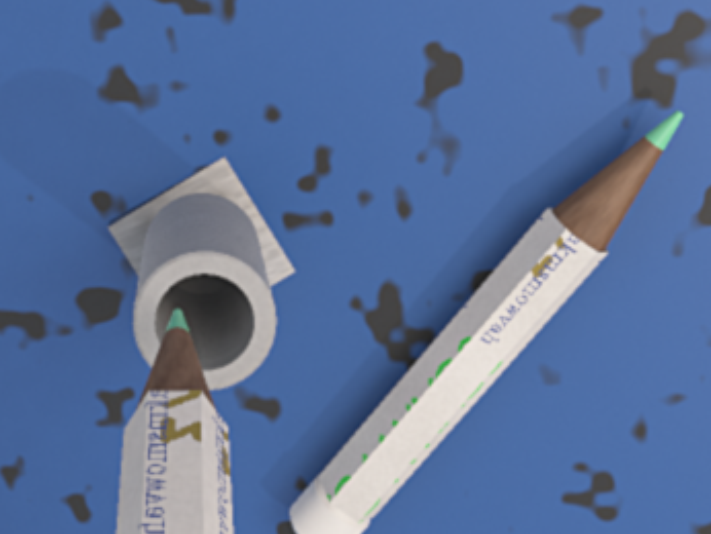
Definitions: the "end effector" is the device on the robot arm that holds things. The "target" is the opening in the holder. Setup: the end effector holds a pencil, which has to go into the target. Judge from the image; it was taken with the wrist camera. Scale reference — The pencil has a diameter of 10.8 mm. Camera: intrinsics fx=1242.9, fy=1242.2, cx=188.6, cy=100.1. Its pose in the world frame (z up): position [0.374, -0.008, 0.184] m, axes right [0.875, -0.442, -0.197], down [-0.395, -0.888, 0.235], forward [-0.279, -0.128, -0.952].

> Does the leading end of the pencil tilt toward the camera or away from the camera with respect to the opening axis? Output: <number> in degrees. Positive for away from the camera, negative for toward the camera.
-16

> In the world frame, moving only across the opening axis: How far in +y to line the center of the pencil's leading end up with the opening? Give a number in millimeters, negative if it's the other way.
-4.6

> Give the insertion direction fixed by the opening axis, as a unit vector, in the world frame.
[-0.23, -0.02, -0.97]

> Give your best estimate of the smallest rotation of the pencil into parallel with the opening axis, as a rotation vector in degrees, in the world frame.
[-14, 7, 3]

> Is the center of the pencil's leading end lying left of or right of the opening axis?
left

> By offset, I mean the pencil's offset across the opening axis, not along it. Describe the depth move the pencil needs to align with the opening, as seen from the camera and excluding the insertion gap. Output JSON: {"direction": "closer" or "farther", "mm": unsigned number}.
{"direction": "farther", "mm": 3.5}

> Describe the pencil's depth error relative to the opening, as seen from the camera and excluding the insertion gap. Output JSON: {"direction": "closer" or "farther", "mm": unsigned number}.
{"direction": "closer", "mm": 3.5}

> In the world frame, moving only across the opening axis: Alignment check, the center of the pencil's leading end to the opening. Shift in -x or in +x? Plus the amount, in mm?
+x, 1.5 mm

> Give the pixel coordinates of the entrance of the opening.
(204, 322)

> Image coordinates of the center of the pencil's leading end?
(177, 313)

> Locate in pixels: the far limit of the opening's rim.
(204, 370)

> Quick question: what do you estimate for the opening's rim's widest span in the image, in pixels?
100 px

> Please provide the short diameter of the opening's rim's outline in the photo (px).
97 px

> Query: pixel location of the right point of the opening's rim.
(254, 322)

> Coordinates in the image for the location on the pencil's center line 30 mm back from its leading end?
(175, 478)

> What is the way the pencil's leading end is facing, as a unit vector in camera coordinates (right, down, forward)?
[0.00, -0.38, 0.92]

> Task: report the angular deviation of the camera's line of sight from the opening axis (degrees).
17°

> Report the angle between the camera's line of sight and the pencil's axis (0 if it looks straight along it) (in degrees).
32°

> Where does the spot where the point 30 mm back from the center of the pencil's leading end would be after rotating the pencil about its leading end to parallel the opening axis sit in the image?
(174, 402)

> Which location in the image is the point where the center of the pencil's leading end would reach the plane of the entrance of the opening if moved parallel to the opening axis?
(178, 295)
